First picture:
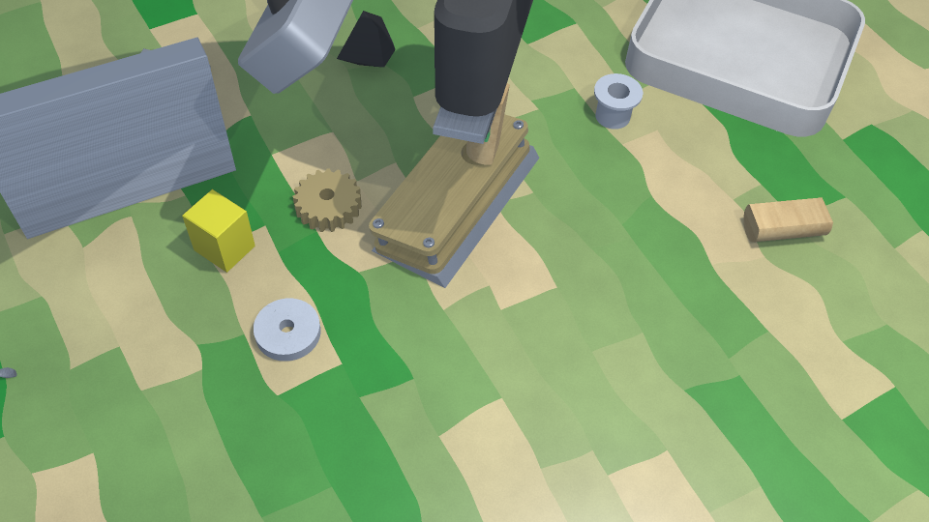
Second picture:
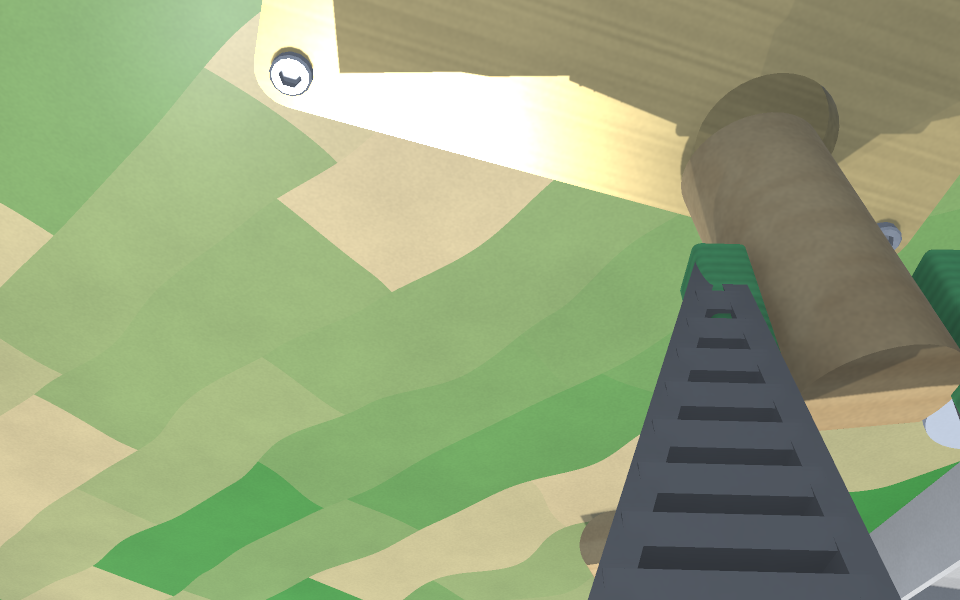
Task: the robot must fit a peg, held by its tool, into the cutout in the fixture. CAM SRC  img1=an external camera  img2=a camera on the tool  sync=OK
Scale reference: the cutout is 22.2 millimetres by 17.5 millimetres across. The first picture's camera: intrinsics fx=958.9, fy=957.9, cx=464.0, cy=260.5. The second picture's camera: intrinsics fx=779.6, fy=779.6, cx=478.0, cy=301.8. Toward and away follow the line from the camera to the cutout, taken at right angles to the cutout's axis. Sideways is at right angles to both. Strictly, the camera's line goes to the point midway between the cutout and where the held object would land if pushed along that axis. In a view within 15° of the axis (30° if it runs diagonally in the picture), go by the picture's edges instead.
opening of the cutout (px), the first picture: (480, 151)
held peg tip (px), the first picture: (485, 151)
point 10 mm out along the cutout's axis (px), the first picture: (478, 138)
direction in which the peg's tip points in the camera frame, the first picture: [-0.11, 0.67, 0.74]
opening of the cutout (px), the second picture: (766, 142)
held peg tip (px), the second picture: (749, 170)
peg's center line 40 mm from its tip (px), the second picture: (862, 379)
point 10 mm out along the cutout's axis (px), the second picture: (788, 172)
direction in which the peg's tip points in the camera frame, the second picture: [-0.12, -0.75, 0.65]
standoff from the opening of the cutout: 2 mm
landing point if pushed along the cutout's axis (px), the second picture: (745, 163)
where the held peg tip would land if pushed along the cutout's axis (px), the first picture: (485, 154)
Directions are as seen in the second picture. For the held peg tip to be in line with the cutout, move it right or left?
right
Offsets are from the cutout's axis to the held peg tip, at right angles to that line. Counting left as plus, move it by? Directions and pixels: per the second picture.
-4 mm
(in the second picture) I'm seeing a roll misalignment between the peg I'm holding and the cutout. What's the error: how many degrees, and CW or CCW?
16° CCW
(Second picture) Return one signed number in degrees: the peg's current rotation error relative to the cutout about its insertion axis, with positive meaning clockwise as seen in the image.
-16
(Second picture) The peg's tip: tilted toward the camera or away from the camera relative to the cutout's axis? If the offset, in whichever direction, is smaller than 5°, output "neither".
toward
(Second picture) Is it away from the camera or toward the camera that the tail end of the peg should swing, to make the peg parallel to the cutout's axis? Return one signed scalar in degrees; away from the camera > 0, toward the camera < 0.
-13
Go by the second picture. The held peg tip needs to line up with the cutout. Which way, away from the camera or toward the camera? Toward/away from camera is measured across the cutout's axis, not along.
toward
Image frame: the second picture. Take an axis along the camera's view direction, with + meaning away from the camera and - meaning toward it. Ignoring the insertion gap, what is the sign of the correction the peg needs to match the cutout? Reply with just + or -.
-
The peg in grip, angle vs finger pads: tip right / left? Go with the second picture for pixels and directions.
left
